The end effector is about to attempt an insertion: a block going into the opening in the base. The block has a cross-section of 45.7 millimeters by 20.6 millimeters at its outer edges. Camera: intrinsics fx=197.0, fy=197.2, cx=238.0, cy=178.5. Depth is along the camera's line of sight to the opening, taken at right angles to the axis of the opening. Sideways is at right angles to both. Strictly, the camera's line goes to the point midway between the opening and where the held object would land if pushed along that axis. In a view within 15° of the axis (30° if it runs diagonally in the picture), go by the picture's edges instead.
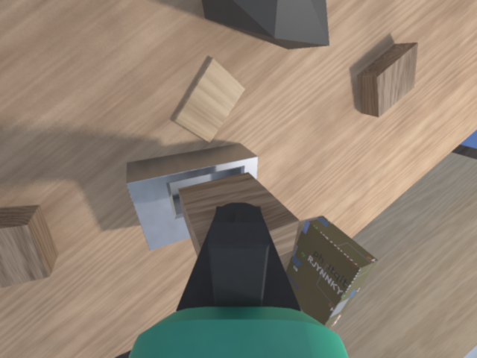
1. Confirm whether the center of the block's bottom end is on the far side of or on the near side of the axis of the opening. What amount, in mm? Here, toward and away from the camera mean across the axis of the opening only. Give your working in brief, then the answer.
Leading end at [216, 193], opening at [210, 192]
Gap along the axis ≈ 16.9 mm
Pushed straight in, it lands at [208, 180]
Its miss has a component of 10.7 px to the near side
Scale that way ≈ 1.12 px/mm
Offset = 10.7 / 1.12 = 9.6 mm
=> Near side, 9.6 mm

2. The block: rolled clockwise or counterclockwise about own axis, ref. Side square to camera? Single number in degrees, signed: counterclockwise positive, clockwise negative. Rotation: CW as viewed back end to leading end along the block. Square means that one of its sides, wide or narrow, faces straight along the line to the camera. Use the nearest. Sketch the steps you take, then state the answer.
Across its leading end, its midline runs from [180, 202] to [247, 184]
Square to the camera, that would run from [185, 213] to [245, 173]
So it's rolled about 23° clockwise
=> -23

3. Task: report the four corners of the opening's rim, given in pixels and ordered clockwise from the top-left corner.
[169, 184], [242, 168], [241, 198], [176, 216]

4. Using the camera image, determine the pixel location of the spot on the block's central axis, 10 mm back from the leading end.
[221, 201]

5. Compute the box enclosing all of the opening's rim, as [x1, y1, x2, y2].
[169, 168, 242, 216]

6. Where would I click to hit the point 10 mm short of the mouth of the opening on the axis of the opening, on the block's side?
[214, 199]

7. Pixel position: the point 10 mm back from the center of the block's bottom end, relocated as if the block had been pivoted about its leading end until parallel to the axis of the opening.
[221, 201]

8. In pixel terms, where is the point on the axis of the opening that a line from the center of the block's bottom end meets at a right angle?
[217, 205]
